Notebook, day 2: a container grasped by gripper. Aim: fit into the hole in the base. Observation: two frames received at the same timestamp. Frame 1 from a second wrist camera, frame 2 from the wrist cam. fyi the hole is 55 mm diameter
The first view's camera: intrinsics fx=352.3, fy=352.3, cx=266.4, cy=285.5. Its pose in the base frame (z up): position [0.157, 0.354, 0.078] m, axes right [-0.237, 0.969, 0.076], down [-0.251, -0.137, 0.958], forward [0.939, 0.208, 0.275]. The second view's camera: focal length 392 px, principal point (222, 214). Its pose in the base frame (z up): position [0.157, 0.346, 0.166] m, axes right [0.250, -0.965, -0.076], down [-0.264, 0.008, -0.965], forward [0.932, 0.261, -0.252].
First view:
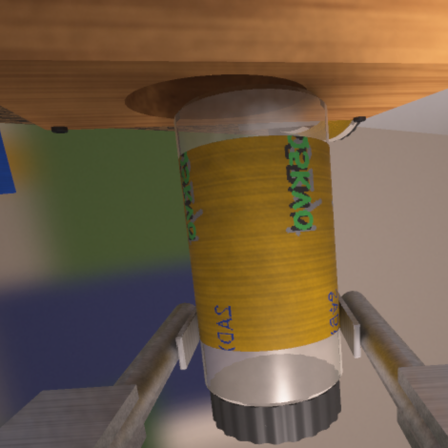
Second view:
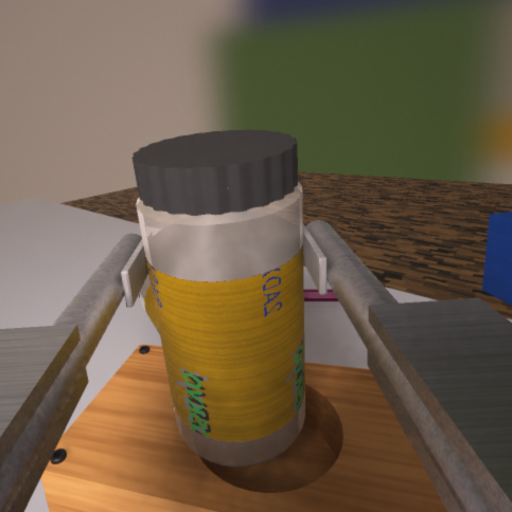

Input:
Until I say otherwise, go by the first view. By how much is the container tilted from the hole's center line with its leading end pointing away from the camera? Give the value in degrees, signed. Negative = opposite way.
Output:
7
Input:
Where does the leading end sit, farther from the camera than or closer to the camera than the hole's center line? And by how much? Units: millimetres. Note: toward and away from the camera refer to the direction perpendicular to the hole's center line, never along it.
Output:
farther, 4 mm
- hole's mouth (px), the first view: (218, 102)
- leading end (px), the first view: (250, 113)
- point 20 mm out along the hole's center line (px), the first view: (225, 169)
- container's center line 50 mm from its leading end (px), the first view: (264, 266)
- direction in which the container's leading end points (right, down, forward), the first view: [-0.09, -0.99, -0.15]
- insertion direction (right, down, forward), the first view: [-0.08, -0.96, -0.28]
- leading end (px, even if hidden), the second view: (240, 408)
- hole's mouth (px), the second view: (266, 423)
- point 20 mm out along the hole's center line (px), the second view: (263, 377)
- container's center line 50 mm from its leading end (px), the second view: (229, 298)
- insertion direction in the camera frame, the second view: [0.08, 0.96, 0.25]
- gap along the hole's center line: 3 mm
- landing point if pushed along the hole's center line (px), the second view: (240, 414)
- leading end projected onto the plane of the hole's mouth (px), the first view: (249, 103)
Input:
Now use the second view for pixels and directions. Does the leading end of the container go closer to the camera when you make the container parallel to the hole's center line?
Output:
yes
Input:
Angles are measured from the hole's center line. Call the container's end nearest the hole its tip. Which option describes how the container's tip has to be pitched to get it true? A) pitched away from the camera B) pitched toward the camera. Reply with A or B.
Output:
B
